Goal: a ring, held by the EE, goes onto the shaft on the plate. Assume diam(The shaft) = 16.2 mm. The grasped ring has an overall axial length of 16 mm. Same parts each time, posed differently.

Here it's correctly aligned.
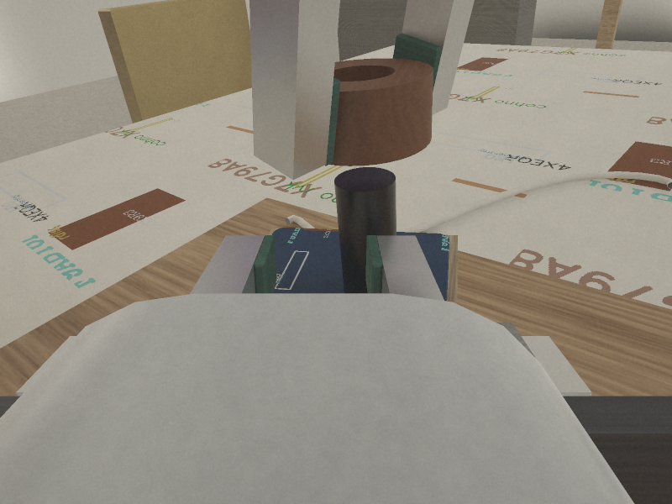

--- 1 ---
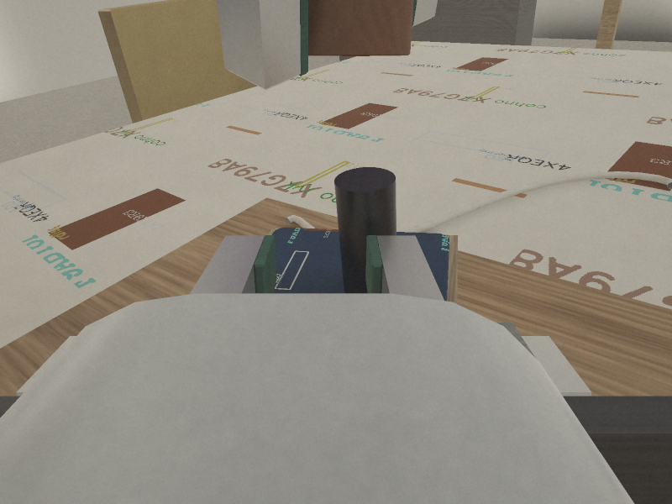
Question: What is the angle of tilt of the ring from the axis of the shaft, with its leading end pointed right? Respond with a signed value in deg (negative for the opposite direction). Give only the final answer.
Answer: -5

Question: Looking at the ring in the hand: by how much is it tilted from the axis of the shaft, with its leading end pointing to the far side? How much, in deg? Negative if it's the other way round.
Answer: -8

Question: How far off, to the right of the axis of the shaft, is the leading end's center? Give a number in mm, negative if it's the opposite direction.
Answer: -4.6

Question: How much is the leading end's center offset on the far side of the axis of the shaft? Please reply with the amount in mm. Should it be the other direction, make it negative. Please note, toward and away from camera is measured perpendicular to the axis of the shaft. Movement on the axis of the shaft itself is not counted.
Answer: 4.5

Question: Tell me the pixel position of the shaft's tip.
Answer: (364, 178)

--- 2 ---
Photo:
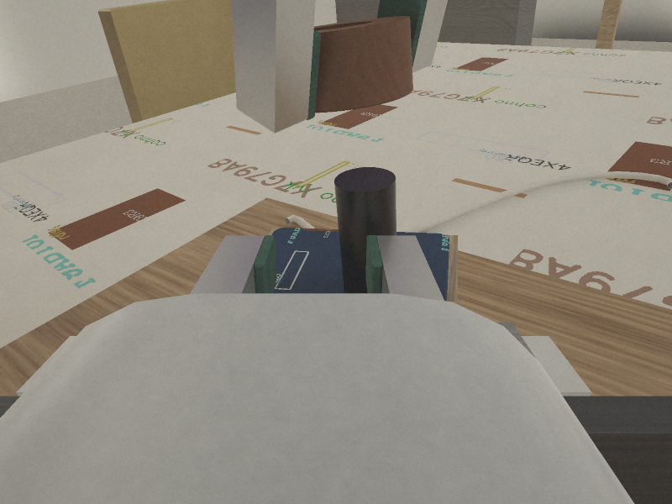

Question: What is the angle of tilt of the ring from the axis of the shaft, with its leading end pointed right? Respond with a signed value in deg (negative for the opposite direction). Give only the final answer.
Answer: 3

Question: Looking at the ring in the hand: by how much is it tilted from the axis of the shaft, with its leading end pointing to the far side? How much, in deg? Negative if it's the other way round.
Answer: -4

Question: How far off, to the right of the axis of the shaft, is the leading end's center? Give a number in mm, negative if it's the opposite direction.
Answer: -3.6

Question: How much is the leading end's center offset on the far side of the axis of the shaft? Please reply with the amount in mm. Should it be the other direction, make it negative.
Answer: 6.9

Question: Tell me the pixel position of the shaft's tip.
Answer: (364, 178)

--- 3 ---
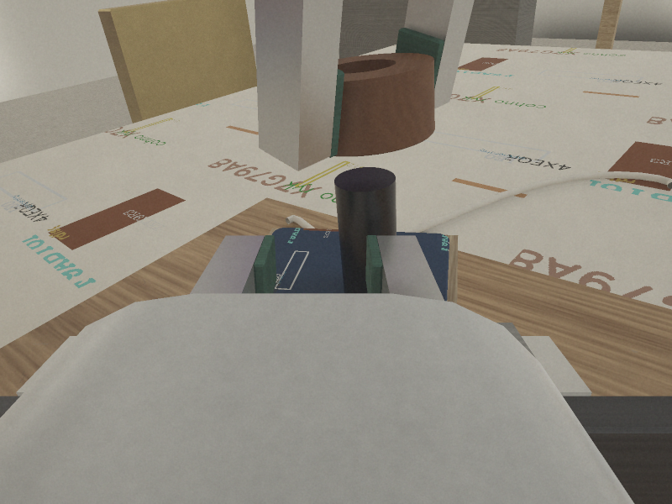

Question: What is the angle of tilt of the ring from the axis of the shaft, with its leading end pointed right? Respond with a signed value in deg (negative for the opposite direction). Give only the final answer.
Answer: 2

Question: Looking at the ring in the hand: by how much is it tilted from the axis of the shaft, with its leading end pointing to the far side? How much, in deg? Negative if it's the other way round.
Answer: -2

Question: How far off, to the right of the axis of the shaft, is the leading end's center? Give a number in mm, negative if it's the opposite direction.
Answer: 1.1

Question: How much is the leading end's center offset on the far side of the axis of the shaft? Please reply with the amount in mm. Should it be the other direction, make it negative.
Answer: 1.8

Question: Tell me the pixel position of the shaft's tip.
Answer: (364, 178)

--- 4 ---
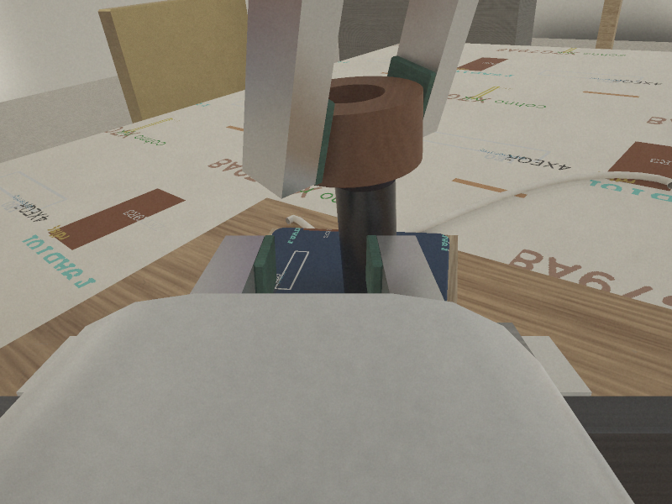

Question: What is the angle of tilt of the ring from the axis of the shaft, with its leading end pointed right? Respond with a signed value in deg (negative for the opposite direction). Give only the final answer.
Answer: 0

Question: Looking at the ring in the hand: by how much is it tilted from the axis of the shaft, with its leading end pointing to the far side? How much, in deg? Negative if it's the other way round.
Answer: 0

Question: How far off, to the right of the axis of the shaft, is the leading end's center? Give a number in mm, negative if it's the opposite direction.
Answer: -2.5

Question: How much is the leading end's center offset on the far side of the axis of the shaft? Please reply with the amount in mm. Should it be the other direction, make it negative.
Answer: -2.7

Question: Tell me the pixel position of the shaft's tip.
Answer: (364, 178)

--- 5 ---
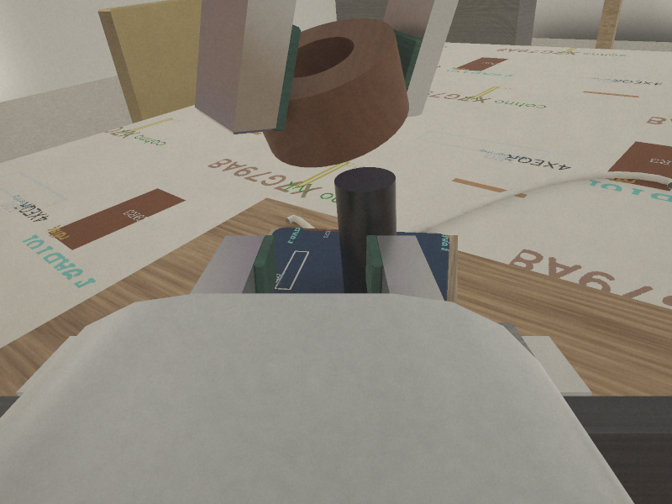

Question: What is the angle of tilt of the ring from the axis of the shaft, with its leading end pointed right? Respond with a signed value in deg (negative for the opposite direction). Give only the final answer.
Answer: 12

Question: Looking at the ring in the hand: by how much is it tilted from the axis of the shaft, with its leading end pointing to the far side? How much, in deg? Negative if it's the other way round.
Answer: 14

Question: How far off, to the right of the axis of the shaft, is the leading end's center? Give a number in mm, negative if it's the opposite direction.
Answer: -5.8

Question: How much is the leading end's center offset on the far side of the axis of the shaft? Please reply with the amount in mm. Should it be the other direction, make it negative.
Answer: -5.3

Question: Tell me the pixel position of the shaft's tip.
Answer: (364, 178)

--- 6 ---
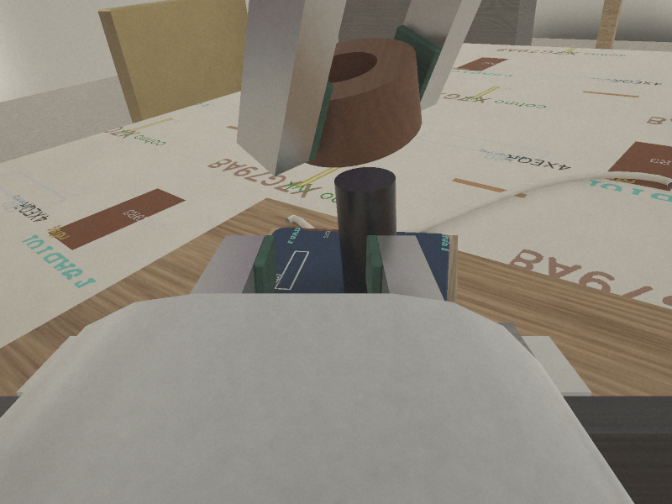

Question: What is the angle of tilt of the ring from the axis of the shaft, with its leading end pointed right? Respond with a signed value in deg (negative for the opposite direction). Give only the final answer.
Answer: 7

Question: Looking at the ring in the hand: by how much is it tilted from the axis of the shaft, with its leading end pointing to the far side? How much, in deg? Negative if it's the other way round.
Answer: 10

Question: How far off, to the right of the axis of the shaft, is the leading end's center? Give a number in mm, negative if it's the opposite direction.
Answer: -2.0

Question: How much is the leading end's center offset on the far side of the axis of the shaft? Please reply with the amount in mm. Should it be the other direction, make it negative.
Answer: 1.7

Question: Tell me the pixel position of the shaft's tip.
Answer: (364, 178)

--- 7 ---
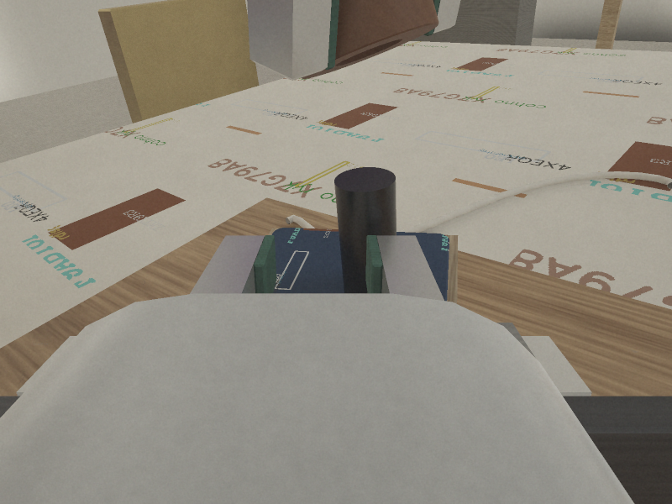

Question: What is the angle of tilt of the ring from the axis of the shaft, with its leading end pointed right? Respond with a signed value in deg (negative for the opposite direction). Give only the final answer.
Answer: 16

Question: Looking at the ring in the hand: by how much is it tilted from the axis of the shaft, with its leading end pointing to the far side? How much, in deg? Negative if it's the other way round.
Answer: -14

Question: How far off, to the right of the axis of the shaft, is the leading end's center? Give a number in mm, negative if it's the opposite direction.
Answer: 2.4

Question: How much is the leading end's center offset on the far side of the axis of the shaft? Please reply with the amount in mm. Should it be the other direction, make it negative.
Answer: 3.3

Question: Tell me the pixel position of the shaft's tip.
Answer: (364, 178)
